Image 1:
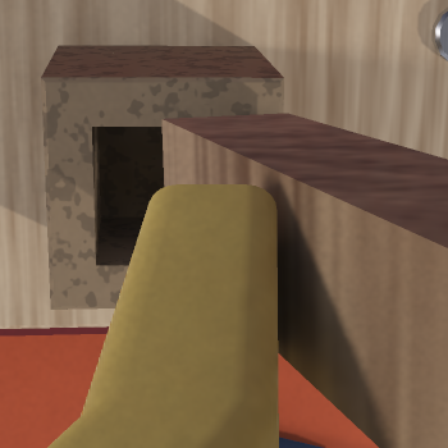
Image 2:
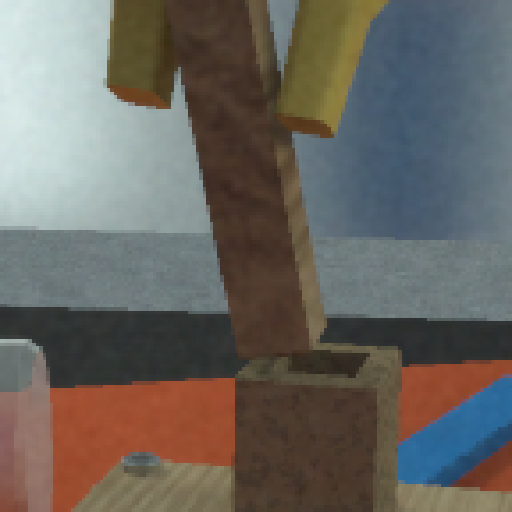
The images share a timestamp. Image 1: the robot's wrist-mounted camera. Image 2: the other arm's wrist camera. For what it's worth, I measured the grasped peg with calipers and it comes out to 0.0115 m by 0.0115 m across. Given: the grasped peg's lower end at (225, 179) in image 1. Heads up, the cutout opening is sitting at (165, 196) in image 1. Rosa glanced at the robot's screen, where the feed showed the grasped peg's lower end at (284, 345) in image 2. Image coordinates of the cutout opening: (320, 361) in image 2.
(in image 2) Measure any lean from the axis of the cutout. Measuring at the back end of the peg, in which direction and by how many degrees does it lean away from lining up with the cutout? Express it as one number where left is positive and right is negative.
+11°
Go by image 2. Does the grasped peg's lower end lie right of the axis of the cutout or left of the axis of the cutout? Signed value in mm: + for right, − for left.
-5.6
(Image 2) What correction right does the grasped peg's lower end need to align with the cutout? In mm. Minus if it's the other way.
+5.6
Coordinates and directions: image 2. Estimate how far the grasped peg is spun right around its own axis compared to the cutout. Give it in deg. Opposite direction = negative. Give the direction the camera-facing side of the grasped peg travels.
+1
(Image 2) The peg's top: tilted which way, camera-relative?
Toward the camera.
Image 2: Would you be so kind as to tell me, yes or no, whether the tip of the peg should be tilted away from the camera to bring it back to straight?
No
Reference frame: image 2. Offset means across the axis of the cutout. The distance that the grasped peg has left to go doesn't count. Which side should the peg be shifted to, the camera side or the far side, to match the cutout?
The far side, 1.0 mm.
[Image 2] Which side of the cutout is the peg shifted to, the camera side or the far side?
The camera side, 1.0 mm.
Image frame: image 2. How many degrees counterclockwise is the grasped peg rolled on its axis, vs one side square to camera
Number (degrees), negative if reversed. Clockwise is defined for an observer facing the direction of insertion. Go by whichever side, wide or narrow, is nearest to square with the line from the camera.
-15
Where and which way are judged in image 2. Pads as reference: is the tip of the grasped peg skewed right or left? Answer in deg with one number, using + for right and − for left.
+17
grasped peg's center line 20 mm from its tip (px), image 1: (294, 217)
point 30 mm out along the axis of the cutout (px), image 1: (177, 298)
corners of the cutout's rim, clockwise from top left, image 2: (289, 347), (370, 353), (354, 377), (269, 370)
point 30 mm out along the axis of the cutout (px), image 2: (324, 168)
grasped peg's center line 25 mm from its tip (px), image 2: (253, 186)
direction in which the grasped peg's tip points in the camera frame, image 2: [0.16, 0.91, 0.37]
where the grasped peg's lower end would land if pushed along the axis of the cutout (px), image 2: (283, 363)
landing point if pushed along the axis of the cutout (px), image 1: (222, 172)
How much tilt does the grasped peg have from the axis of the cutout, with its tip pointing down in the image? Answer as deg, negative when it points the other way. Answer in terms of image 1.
+4
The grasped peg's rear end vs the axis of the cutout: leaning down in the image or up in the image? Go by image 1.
up
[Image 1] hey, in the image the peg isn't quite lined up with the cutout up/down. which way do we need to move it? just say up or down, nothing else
down
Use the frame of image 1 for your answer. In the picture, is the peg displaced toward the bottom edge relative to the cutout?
No
